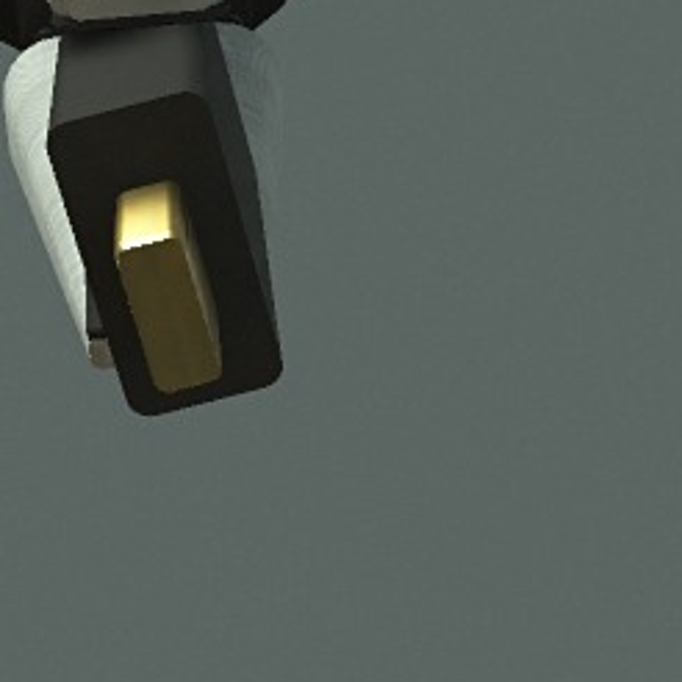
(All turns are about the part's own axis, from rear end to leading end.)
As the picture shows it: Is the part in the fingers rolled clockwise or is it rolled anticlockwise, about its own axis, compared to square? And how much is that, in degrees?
anticlockwise, 11 degrees
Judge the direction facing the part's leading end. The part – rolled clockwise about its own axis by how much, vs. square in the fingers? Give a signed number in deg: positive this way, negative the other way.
-11
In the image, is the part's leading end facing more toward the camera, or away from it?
toward
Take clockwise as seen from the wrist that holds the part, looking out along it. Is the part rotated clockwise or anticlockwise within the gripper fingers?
clockwise
